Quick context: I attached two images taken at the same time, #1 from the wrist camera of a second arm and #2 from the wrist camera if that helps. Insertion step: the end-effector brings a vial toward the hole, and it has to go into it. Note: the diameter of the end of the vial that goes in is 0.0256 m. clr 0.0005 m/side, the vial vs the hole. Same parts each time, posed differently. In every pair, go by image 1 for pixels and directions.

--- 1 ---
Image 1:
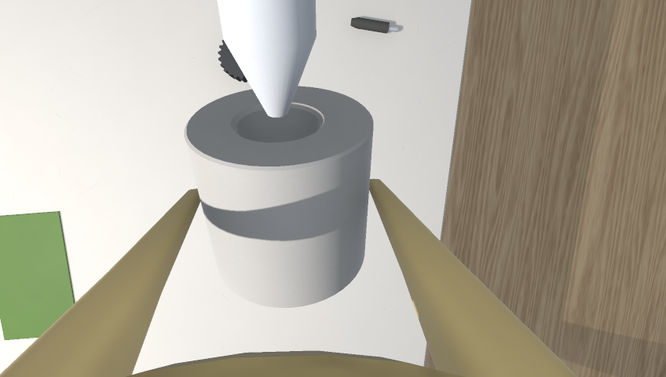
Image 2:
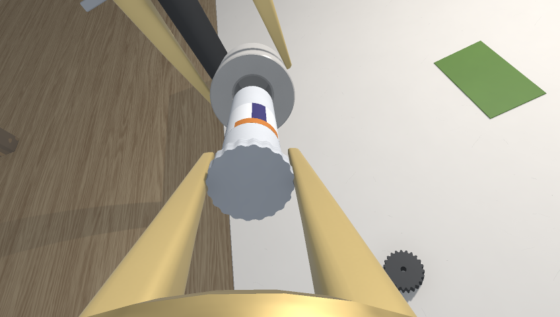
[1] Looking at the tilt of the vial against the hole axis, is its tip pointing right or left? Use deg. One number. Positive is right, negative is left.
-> 0
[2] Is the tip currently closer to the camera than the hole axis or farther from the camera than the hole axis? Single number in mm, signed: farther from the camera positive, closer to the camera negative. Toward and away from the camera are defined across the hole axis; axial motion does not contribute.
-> 0
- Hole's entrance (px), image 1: (278, 120)
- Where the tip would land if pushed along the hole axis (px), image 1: (278, 120)
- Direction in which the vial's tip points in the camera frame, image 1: [0.00, 0.81, 0.58]

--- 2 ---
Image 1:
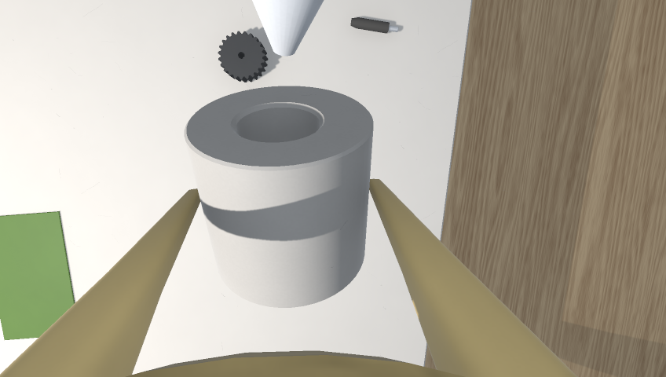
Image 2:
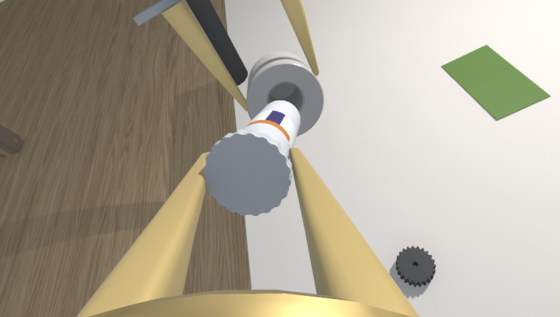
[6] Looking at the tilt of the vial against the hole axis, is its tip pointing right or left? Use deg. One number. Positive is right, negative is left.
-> -6
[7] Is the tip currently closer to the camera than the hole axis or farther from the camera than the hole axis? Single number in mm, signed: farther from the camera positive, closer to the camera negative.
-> 1
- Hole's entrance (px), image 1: (278, 120)
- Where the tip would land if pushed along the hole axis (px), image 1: (288, 118)
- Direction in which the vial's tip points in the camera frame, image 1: [-0.14, 0.68, 0.72]

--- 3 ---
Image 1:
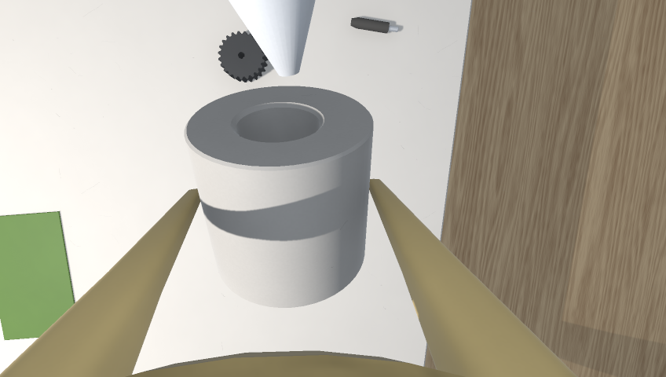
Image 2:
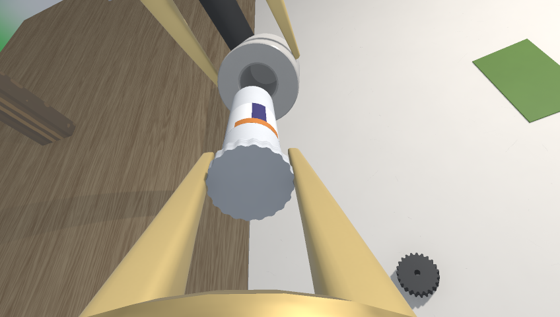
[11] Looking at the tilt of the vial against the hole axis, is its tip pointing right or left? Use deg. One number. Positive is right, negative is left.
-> 7
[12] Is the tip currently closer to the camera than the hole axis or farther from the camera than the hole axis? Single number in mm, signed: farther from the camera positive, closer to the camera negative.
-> 4
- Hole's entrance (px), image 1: (278, 120)
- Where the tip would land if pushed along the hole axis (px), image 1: (291, 114)
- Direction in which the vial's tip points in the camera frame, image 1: [0.13, 0.83, 0.54]

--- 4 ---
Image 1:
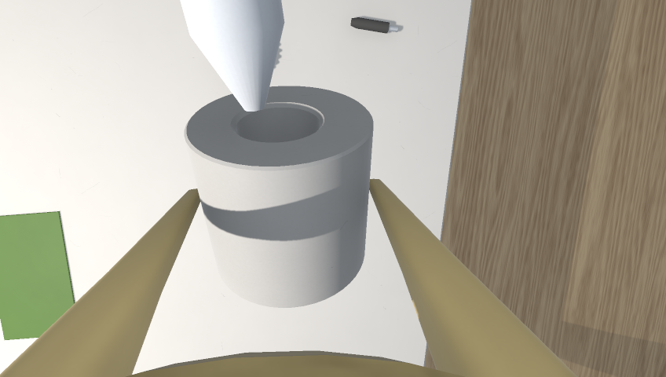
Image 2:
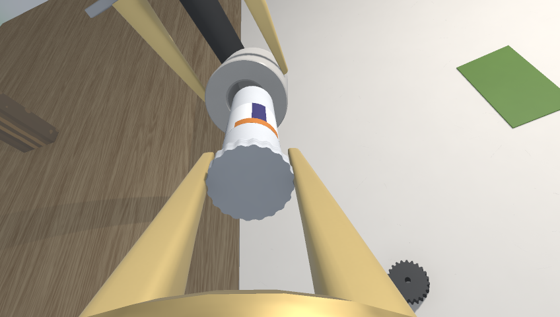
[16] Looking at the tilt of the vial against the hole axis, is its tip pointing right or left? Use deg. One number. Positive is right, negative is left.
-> 5
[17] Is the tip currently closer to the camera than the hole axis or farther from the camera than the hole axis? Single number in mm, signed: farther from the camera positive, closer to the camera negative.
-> -1
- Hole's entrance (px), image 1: (278, 120)
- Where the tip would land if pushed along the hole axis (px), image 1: (256, 122)
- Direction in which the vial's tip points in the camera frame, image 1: [0.09, 0.83, 0.55]
